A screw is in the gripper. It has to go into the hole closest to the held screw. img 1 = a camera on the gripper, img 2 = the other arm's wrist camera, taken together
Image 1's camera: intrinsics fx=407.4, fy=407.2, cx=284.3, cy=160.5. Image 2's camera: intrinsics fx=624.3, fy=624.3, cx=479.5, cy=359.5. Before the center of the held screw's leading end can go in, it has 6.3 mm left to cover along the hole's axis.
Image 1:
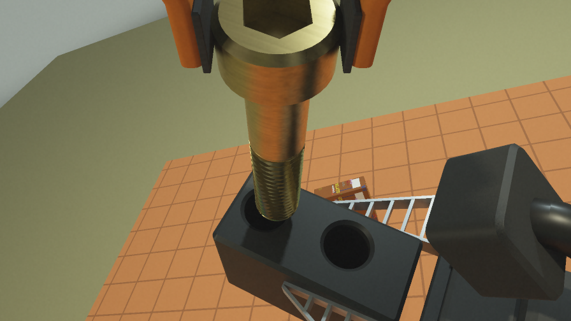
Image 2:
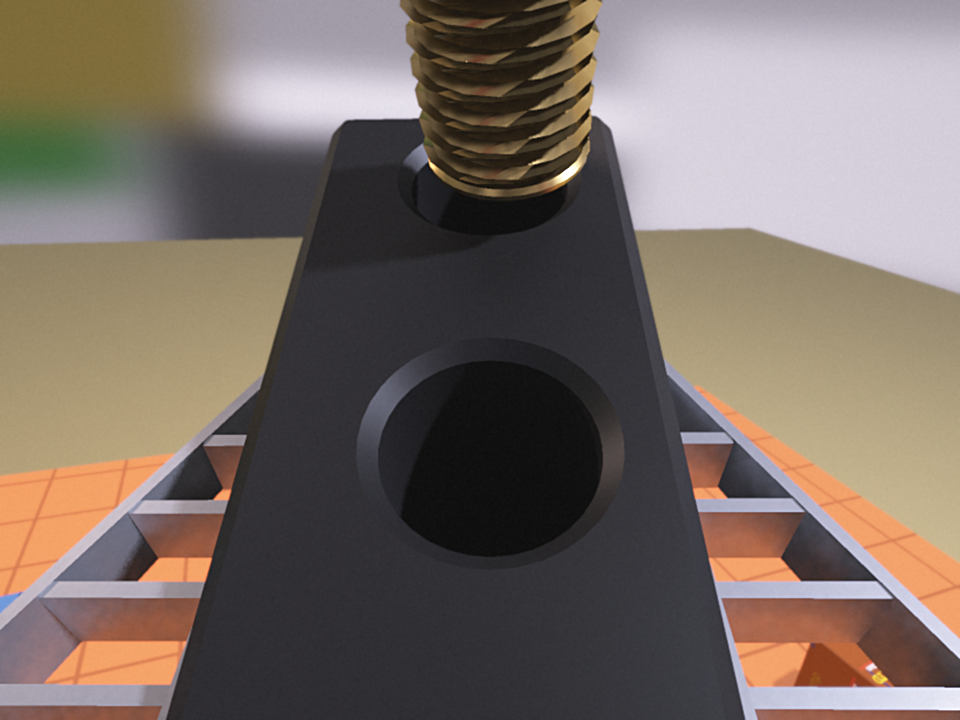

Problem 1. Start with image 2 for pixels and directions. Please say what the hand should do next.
Tilt the screw's back end 2.8° right, pivoting on its leading end. Move the screw 2.3 mm left and 4.6 mm farther from the camera. Then push it straight in.

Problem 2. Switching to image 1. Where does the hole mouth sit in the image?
(266, 208)

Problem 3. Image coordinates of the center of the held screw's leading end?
(277, 202)

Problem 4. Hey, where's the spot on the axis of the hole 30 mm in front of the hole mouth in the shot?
(264, 175)

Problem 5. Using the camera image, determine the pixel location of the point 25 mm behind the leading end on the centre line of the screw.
(277, 176)

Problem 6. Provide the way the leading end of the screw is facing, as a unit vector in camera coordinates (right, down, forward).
[-0.02, 0.50, 0.87]

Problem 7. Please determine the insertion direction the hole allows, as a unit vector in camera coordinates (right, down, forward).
[-0.01, 0.54, 0.84]

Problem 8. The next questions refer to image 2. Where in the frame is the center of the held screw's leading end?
(507, 153)

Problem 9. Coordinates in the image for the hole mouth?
(489, 175)

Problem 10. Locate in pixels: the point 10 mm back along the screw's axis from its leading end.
(504, 72)

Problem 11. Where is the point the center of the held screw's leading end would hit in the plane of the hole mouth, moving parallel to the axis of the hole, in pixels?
(507, 196)

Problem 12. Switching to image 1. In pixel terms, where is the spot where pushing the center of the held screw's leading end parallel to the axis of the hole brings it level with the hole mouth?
(277, 208)

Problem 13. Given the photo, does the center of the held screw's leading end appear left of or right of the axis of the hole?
right

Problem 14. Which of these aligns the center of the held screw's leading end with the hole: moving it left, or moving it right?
left
